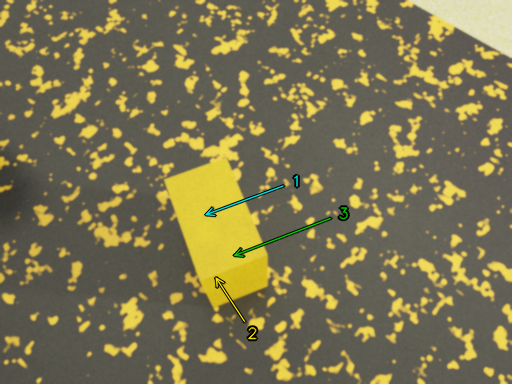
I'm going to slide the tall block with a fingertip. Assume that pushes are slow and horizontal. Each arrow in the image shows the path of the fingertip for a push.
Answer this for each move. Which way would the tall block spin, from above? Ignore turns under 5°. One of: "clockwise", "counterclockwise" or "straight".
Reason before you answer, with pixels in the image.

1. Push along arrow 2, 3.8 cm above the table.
Center of mass: (219, 236)
Path: (244, 321) to (216, 278)
Looking along the push, its line passes 1.4 cm left of the center of mass.
Pushing on the left turns it clockwise.
Answer: clockwise
